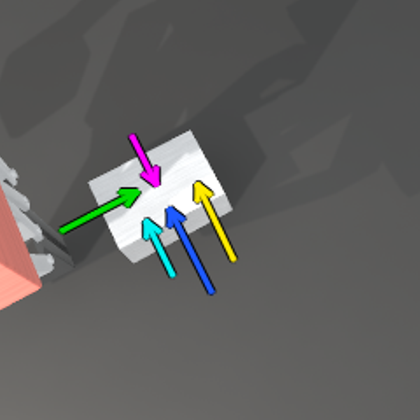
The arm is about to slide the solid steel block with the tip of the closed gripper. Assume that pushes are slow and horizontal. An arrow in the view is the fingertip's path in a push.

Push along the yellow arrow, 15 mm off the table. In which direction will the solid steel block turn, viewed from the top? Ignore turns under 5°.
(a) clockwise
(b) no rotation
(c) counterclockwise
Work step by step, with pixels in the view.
The push goes from [233, 259] to [197, 184].
In the view, it goes mostly up.
The center of mass is at [162, 196].
The push's line passes right of the center of mass.
Pushing up, right of the center of mass, turns it counterclockwise.
Answer: c
